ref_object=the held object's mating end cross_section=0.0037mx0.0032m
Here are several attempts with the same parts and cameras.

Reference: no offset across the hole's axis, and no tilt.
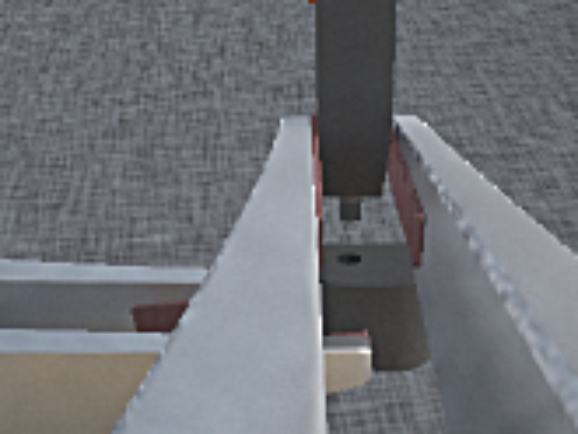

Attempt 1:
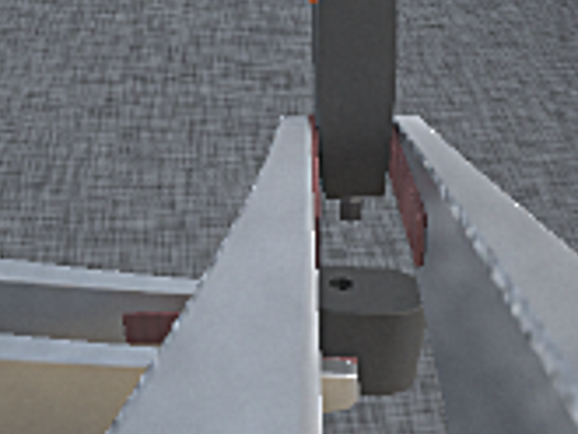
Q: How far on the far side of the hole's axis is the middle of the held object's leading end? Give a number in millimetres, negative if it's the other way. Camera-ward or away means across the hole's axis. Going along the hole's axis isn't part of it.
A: 0.0
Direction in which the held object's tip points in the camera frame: [0.01, 0.94, 0.33]

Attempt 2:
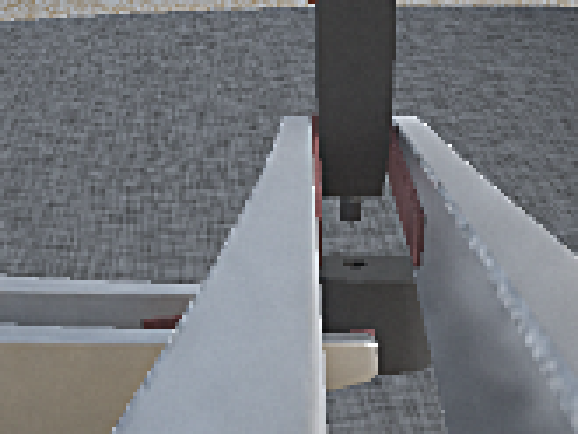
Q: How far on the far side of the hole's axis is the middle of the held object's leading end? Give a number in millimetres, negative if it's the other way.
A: -6.0
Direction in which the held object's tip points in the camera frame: [0.01, 0.94, 0.33]

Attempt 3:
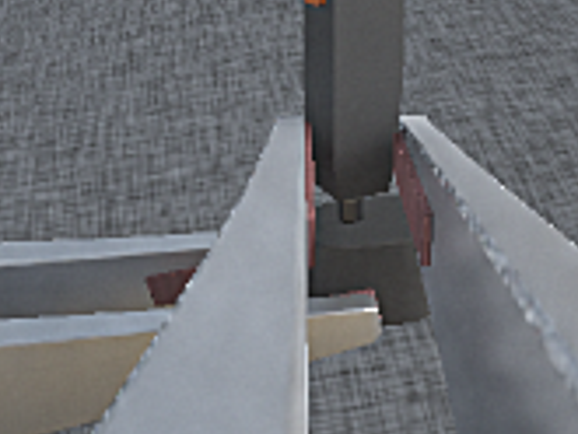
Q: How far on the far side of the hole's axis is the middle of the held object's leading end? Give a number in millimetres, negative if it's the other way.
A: -3.5
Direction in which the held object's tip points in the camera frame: [0.01, 0.94, 0.33]

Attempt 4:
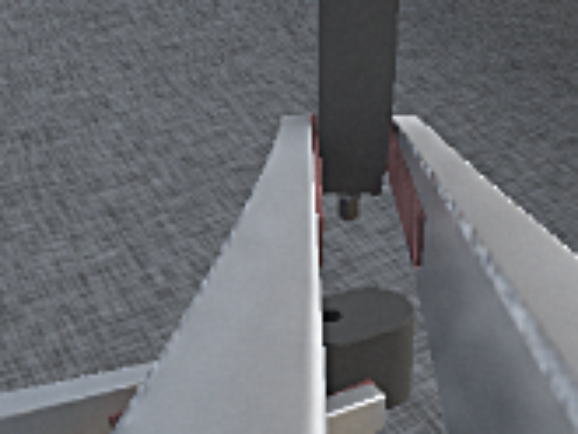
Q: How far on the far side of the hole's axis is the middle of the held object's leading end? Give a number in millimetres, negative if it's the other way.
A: 0.5
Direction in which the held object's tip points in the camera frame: [-0.02, 0.96, 0.27]

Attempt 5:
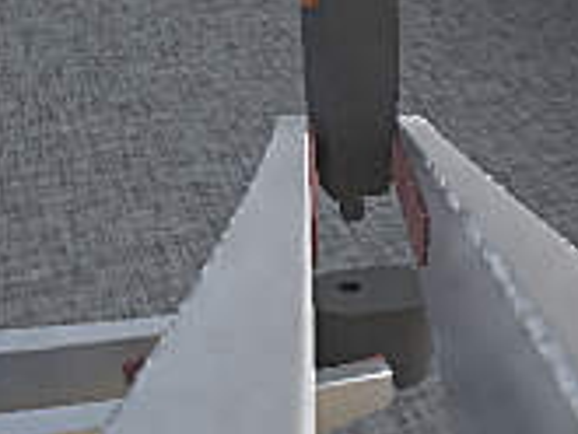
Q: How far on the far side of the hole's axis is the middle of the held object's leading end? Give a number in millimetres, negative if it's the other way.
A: 0.1
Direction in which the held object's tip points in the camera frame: [0.04, 0.94, 0.34]

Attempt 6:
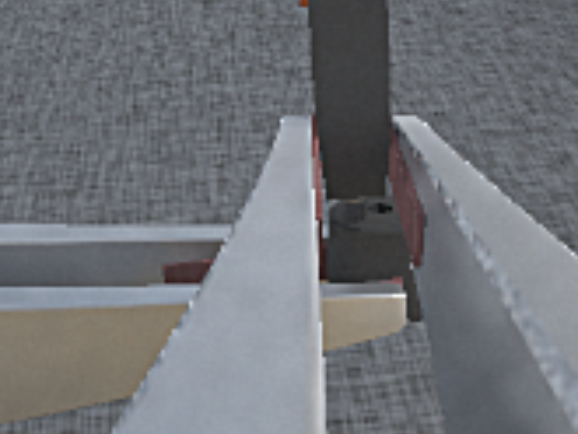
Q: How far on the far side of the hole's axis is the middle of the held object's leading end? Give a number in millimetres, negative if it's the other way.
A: -4.1
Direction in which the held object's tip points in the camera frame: [0.07, 0.94, 0.34]

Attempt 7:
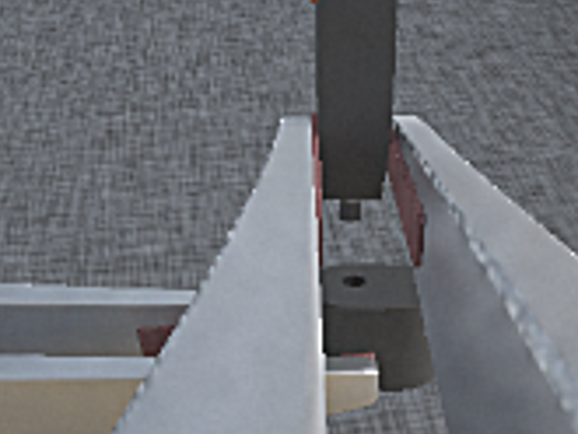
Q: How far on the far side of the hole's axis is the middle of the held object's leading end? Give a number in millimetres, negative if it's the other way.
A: -0.5
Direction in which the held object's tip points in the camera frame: [0.00, 0.94, 0.34]
